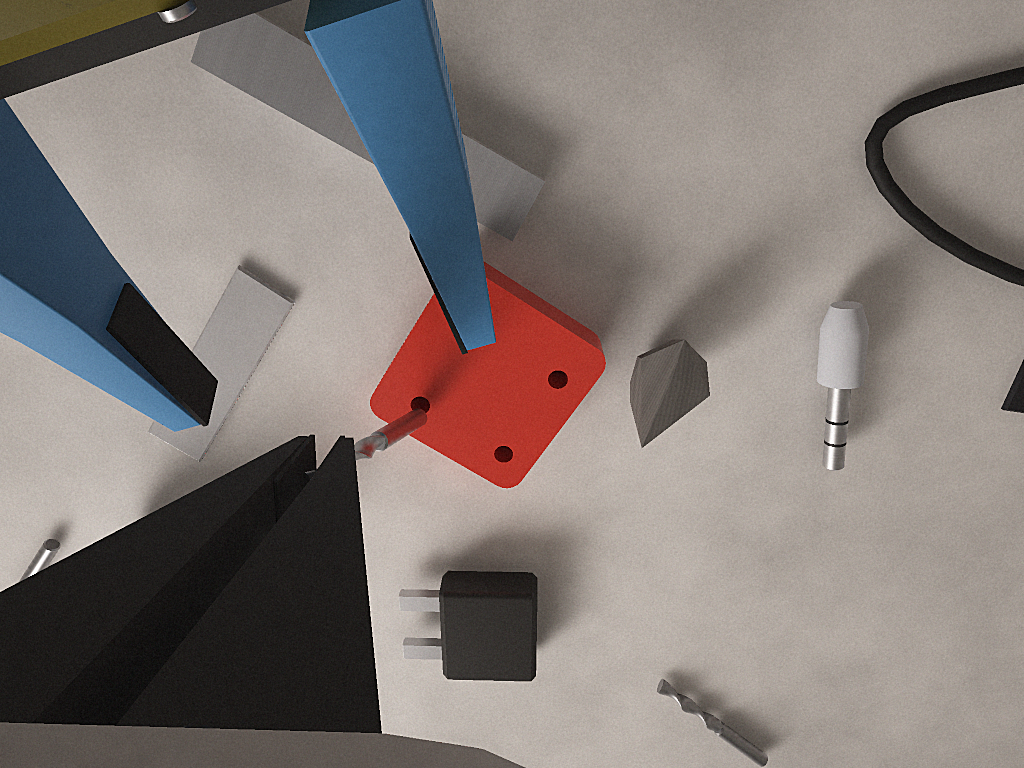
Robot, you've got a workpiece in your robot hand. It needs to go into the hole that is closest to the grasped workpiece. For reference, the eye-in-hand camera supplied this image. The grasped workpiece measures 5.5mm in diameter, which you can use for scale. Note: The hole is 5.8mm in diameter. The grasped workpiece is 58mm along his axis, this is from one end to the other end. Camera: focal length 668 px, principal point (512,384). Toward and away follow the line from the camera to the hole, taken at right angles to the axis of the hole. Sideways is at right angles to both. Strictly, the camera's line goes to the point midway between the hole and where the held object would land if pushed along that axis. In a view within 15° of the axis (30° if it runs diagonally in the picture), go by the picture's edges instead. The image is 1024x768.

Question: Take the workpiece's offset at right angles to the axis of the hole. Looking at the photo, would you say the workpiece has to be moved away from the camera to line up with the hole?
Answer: No
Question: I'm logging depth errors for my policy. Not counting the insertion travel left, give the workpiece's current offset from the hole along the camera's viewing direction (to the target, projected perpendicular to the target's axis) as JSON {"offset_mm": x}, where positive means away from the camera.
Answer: {"offset_mm": 2.5}
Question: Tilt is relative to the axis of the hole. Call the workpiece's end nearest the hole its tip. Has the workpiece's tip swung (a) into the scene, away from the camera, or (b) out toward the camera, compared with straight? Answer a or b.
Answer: a
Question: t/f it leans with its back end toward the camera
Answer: true
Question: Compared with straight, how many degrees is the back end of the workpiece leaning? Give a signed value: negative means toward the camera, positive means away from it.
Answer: -3°
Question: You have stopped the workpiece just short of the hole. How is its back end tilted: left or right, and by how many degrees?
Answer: Left, 17°
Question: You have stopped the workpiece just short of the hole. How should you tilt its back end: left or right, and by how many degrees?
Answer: Right, 17°
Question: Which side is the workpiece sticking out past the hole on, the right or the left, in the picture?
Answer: right
